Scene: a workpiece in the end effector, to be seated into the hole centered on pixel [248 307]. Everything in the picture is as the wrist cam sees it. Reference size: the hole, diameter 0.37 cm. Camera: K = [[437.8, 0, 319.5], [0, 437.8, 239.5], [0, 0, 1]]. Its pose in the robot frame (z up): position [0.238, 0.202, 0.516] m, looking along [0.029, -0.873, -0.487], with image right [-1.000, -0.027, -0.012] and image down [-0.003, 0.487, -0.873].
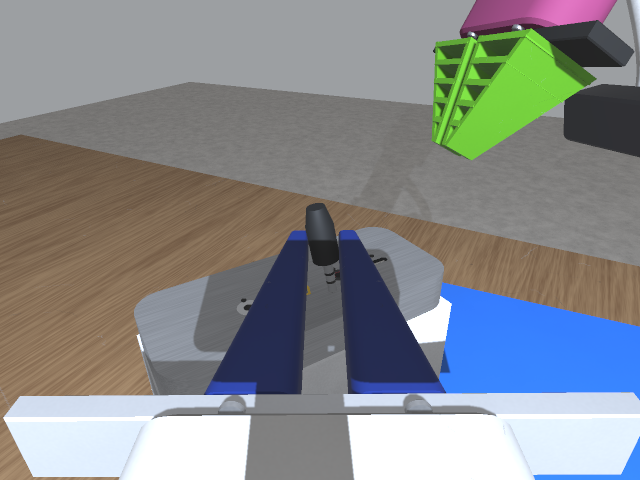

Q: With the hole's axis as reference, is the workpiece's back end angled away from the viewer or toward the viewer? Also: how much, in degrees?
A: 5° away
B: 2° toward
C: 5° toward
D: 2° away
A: D
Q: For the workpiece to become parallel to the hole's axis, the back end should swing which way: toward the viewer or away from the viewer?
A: Toward
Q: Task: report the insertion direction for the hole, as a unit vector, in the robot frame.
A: [0.00, 0.00, -1.00]
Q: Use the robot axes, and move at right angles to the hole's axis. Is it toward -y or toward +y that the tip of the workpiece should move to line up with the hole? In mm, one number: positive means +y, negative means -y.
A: 8
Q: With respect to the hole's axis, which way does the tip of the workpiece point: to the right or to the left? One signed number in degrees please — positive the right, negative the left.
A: 10
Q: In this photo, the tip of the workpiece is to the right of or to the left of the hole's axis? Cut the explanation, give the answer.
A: Right
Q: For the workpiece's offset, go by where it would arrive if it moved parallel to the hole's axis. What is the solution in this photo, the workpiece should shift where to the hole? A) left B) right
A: A
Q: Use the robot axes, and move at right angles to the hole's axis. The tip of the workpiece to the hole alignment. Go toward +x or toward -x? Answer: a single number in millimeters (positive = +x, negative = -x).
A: 30
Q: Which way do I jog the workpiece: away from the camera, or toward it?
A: toward
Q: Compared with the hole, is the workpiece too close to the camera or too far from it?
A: Too far
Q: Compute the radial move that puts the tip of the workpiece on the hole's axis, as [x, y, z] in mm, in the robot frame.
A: [30.2, 7.9, 0.0]
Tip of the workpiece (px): (333, 290)
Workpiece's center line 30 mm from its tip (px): (317, 218)
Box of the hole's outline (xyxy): [243, 304, 254, 310]
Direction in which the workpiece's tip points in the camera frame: [0.18, 0.87, 0.46]
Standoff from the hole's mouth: 2 mm
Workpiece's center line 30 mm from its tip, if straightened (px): (333, 218)
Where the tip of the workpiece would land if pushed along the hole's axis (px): (333, 294)
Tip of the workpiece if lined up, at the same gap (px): (248, 303)
